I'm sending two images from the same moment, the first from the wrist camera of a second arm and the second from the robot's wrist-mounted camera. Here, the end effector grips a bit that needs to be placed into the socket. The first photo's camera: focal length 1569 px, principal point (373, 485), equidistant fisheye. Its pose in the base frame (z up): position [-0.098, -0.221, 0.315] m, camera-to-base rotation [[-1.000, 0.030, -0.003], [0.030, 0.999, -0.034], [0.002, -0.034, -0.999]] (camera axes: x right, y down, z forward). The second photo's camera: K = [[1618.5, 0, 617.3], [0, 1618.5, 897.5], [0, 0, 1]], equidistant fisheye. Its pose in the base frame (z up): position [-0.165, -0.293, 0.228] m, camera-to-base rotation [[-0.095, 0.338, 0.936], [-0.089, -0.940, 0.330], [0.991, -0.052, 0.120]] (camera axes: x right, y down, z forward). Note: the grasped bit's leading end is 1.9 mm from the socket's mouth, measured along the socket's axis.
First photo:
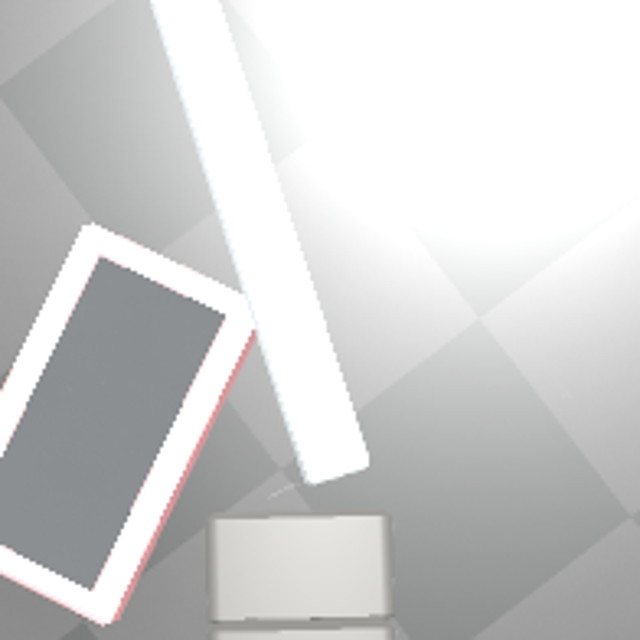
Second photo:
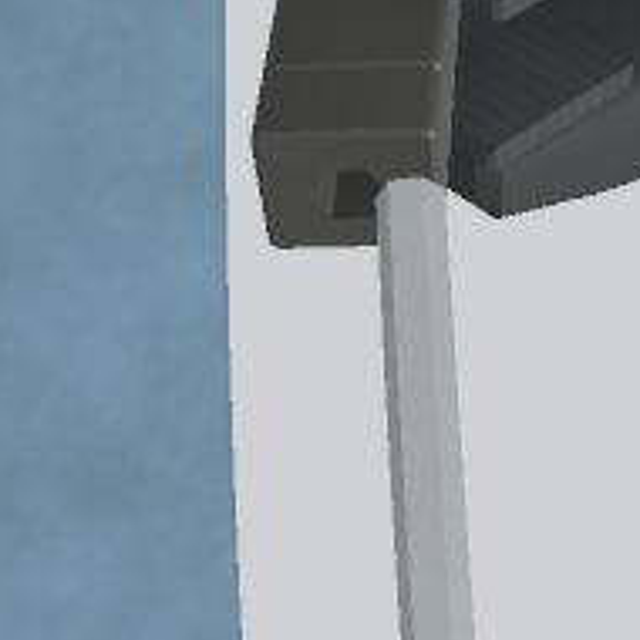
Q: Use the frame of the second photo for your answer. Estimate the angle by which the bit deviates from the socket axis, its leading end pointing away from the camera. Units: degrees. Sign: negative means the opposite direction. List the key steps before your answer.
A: Leading end at (410, 189)
20 mm back along its center line: (429, 513)
If it were straight, that would be at (388, 467)
The difference has a component of 57.8 px farther from the camera
At about 10.61 px/mm, that's 57.8 / 10.61 = 5.4 mm
Its back end leans asin(5.4 / 20) = 16° that way, so its leading end points closer to the camera
=> -16
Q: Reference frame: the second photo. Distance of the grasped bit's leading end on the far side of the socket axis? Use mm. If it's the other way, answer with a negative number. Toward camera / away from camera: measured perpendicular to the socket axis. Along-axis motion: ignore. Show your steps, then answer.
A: The second photo: leading end at (410, 189), socket at (349, 194)
The first photo: leading end at (338, 476), socket at (298, 519)
Let g be the gap along the axis, d the offset away from the second photo's camera, and s the offset to the right in the second photo
s ≈ 3.5 mm
In the second photo it looks -0.6 mm out along the axis: 0.72 g + 0.7 d - 0.02 s = -0.6
In the first photo it looks 2.3 mm across the axis (right is positive): -0.99 d - 0.14 s = 2.3
Solving: g = 2.0 mm, d = -2.8 mm
=> -2.8
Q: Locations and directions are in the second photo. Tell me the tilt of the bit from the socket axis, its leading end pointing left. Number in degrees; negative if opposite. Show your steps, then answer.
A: Leading end at (410, 189)
20 mm back along its center line: (429, 513)
If it were straight, that would be at (388, 467)
The difference has a component of 47.5 px right
At about 19.0 px/mm, that's 47.5 / 19.0 = 2.5 mm
Its back end leans asin(2.5 / 20) = 7° that way, so its leading end points left
=> 7
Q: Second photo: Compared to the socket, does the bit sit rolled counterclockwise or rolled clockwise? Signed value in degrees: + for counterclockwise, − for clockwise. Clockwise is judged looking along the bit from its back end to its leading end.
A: 6
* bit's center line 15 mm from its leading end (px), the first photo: (255, 221)
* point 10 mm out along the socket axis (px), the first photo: (294, 348)
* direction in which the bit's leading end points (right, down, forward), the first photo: [0.31, 0.95, 0.00]
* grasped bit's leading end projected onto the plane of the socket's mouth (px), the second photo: (412, 166)
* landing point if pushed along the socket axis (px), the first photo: (339, 511)
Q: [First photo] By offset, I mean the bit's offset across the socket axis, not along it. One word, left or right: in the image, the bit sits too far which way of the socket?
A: right
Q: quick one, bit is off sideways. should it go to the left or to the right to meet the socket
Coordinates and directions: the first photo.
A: to the left
